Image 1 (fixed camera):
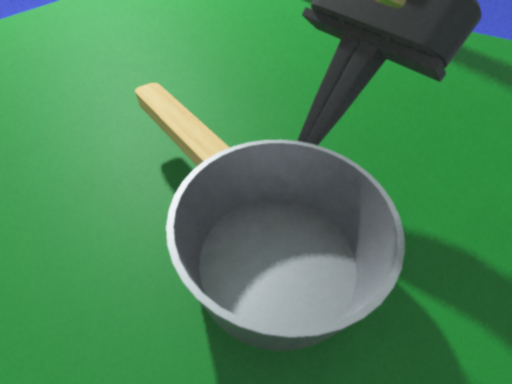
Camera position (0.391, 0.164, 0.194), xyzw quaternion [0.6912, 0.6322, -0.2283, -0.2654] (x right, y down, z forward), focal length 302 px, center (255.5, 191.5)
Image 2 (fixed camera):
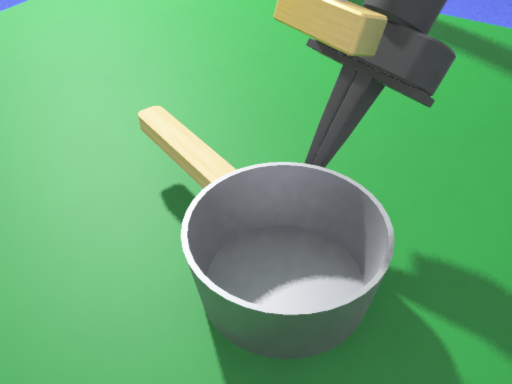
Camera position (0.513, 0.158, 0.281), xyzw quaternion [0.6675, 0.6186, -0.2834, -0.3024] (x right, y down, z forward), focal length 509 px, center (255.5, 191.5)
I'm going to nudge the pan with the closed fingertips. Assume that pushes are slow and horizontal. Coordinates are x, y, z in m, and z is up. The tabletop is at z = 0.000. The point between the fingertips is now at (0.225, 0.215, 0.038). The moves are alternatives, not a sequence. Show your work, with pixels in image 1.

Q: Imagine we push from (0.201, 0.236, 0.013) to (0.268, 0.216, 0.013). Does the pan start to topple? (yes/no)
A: Center of mass: (271, 237)
Path: (312, 160) to (305, 224)
The push is 0.013 m up, and the edge of the base is 0.061 m past the center of mass.
Tipping takes table friction over about 4.7, and most tables have less.
Answer: no

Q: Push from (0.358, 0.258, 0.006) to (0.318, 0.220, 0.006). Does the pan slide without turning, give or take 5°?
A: Center of mass: (271, 237)
Path: (408, 357) to (325, 293)
Looking along the push, its line passes 0.001 m left of the center of mass.
That leaves almost no lever to turn it.
Answer: Yes.

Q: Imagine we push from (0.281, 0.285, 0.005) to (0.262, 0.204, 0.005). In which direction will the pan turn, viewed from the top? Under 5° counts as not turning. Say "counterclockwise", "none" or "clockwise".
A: Center of mass: (271, 237)
Path: (398, 239) to (286, 224)
Looking along the push, its line passes 0.024 m right of the center of mass.
Pushing on the right turns it counterclockwise.
Answer: counterclockwise

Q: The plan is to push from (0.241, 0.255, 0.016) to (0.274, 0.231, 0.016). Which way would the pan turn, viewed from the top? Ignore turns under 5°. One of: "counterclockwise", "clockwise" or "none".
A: Center of mass: (271, 237)
Path: (347, 190) to (328, 227)
Looking along the push, its line passes 0.029 m left of the center of mass.
Pushing on the left turns it clockwise.
Answer: clockwise

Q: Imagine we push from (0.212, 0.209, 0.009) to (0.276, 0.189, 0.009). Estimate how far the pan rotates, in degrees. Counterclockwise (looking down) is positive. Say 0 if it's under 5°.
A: Center of mass: (271, 237)
Path: (283, 173) to (269, 238)
Looking along the push, its line passes 0.002 m right of the center of mass.
That leaves almost no lever to turn it.
Answer: 0

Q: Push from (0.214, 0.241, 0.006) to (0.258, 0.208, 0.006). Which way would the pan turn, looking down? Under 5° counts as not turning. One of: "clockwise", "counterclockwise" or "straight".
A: Center of mass: (271, 237)
Path: (319, 176) to (291, 219)
Looking along the push, its line passes 0.001 m left of the center of mass.
That leaves almost no lever to turn it.
Answer: straight
